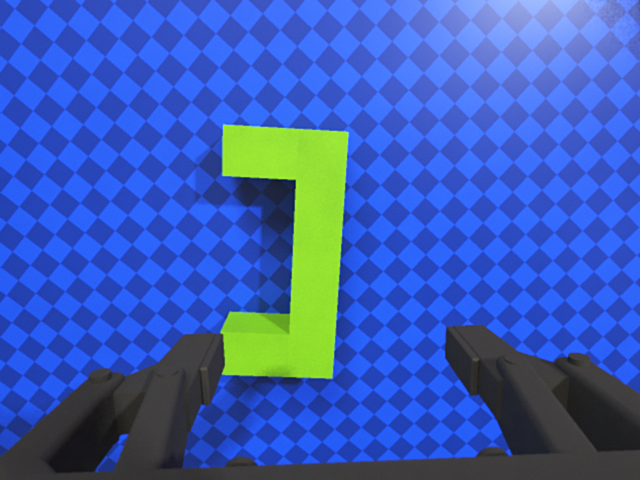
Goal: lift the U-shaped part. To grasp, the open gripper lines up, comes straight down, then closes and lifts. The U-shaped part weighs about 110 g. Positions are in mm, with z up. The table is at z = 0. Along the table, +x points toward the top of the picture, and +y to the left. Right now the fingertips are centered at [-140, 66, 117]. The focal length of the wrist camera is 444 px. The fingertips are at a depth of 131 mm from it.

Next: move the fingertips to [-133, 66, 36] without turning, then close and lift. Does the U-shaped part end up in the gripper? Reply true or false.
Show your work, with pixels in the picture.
Open fingertips: [253, 259] and [392, 255]
Their height above the table: 36 mm
Way in: clear.
Between the pads: nothing. They close 7 mm short of it.
Answer: false

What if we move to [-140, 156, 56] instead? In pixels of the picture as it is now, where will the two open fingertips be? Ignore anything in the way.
[35, 289] and [191, 284]

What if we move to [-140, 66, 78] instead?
[242, 304] and [413, 299]

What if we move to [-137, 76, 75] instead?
[218, 295] and [387, 290]

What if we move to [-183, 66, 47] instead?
[255, 369] and [394, 365]

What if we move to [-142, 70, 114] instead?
[213, 352] and [428, 345]

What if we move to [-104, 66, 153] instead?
[183, 260] and [511, 252]
